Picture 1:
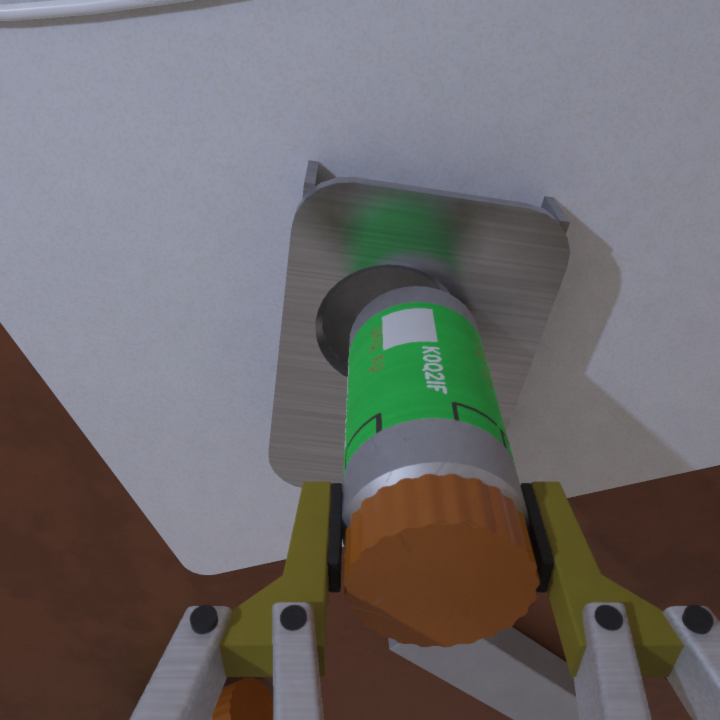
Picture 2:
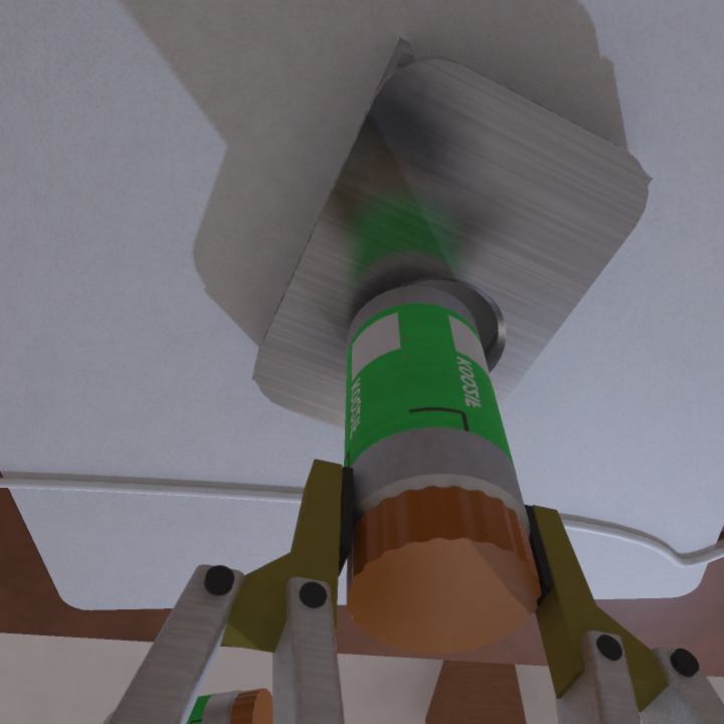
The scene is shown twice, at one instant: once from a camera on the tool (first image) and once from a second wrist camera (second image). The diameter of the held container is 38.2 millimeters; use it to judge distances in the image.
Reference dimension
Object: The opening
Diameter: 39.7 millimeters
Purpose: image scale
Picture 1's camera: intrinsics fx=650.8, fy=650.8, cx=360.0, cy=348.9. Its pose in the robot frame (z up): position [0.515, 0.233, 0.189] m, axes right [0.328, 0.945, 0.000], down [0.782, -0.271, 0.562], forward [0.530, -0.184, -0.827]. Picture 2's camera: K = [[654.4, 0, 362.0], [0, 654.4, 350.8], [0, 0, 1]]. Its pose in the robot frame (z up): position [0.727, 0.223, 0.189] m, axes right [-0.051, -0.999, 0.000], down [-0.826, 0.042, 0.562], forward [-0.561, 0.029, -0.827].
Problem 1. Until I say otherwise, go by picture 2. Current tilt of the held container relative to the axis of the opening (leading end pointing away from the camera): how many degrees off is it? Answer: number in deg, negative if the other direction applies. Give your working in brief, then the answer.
If it were straight, the held container would be seen about 33° from end-on
It's seen about 34° from end-on
Its back end leans 34 - 33 = 1° away from the camera, so its leading end points towards the camera
Answer: -1

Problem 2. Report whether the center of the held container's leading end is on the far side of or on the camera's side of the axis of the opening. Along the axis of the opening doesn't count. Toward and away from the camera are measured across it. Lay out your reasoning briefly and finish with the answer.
Picture 2: leading end at [411, 338], opening at [433, 341]
Picture 1: leading end at [413, 339], opening at [387, 329]
Let g be the gap along the axis, d the offset away from picture 2's camera, and s the offset to the right in picture 2
s ≈ -6.3 mm
In picture 2 it looks -1.7 mm out along the axis: 0.56 g + 0.83 d + 0.02 s = -1.7
In picture 1 it looks 3.5 mm out along the axis: 0.54 g - 0.79 d + 0.31 s = 3.5
Solving: g = 3.7 mm, d = -4.4 mm
Answer: camera's side
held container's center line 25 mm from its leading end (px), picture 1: [419, 390]
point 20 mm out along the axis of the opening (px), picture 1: [390, 368]
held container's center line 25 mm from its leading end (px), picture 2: [418, 392]
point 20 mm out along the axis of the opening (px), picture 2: [440, 380]
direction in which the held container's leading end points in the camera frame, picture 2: [0.00, -0.58, 0.82]
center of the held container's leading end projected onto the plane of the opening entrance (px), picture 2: [411, 332]
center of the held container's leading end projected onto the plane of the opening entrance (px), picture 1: [412, 333]
